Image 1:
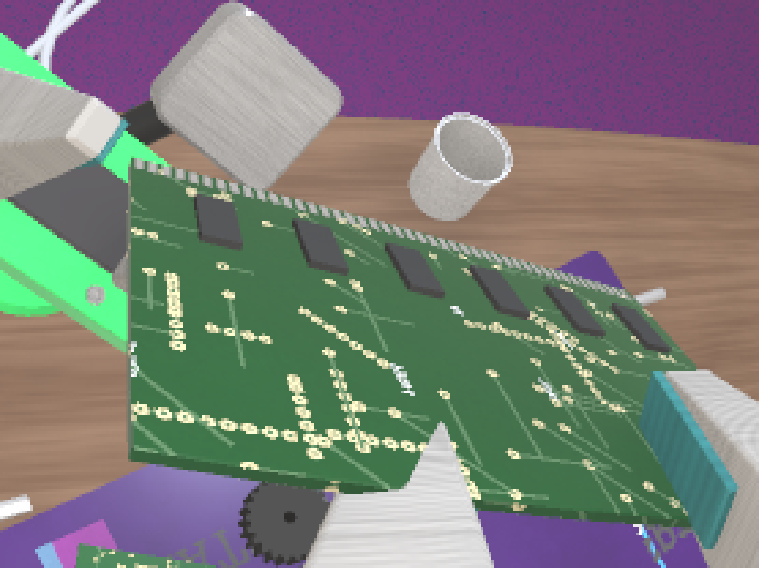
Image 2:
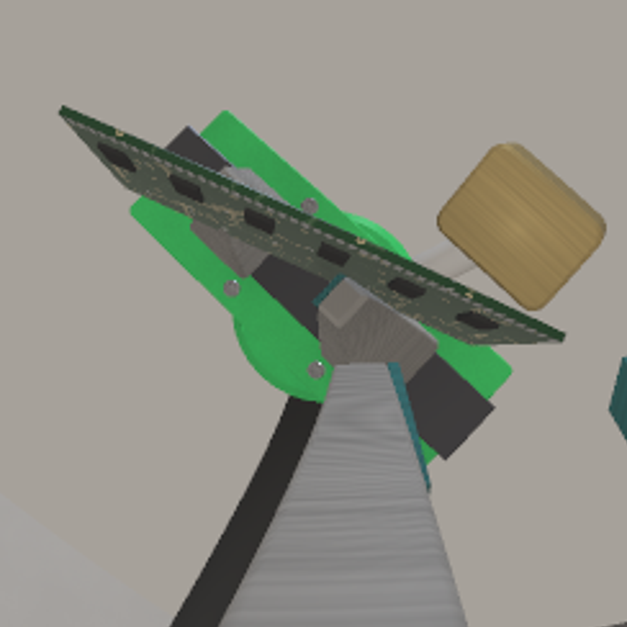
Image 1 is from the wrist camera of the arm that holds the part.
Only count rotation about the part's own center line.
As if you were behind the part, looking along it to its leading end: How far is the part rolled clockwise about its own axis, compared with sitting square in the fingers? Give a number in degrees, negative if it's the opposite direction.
+19.5

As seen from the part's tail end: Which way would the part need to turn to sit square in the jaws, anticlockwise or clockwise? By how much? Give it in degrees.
19.5 deg anticlockwise
